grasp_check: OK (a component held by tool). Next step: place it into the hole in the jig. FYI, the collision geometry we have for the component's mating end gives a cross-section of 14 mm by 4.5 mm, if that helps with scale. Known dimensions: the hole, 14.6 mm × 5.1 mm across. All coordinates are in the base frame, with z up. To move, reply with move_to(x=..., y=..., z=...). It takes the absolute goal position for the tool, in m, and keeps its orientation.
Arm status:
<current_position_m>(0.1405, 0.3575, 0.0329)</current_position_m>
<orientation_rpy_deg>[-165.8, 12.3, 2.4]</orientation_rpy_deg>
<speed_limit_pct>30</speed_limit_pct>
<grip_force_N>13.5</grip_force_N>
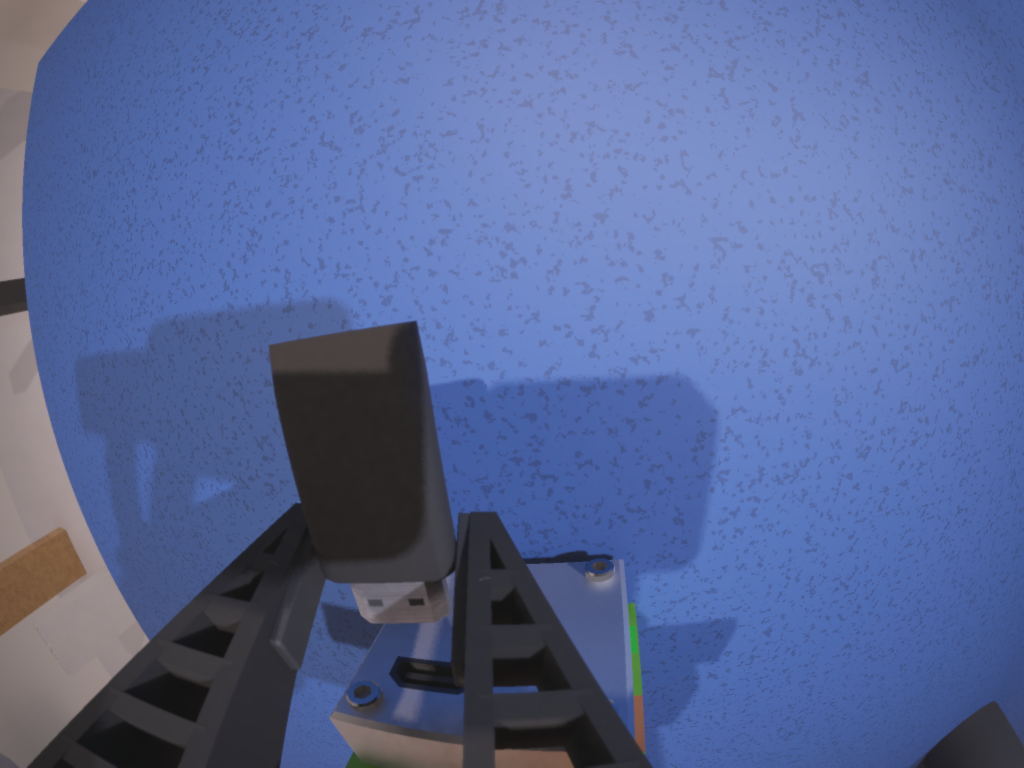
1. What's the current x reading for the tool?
0.1405
